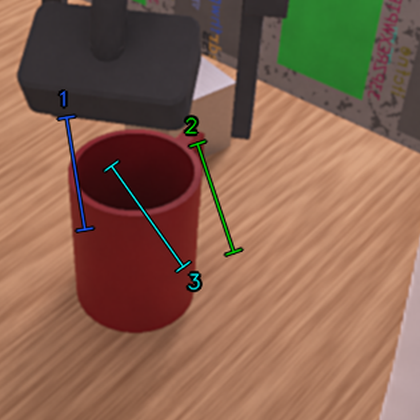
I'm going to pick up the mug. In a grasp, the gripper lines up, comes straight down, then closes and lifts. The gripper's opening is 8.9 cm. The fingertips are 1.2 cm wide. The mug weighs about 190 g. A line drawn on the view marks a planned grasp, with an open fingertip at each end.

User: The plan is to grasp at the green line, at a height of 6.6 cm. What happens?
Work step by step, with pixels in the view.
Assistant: Open fingertips: [197, 143] and [233, 252]
Way in: a finger hits the mug at [188, 127].
Answer: A finger hits the mug on the way in.
